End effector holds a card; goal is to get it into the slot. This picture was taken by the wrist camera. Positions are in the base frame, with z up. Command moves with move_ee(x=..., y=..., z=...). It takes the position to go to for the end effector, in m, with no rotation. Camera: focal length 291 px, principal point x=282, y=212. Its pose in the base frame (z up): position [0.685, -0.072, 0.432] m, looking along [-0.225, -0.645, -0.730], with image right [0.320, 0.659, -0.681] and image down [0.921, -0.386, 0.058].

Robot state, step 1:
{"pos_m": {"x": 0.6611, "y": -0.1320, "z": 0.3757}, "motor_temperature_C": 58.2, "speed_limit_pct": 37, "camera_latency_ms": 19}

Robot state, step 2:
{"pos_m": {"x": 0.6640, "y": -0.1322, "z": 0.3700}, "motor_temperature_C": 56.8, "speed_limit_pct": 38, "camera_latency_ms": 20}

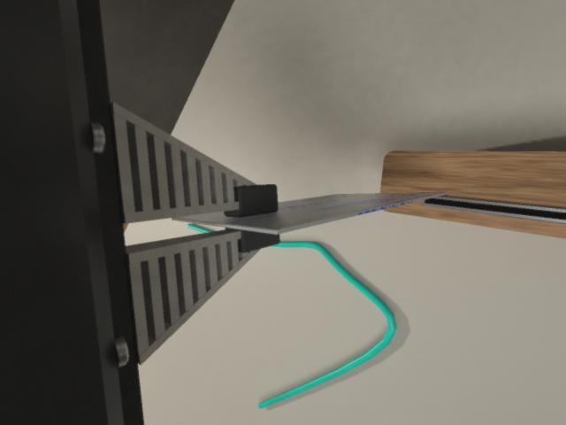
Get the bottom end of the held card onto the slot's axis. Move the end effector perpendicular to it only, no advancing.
move_ee(x=0.6871, y=-0.0970, z=0.3700)
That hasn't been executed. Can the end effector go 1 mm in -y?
move_ee(x=0.6640, y=-0.1332, z=0.3700)
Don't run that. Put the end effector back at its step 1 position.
move_ee(x=0.6611, y=-0.1320, z=0.3757)
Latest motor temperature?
56.8 C
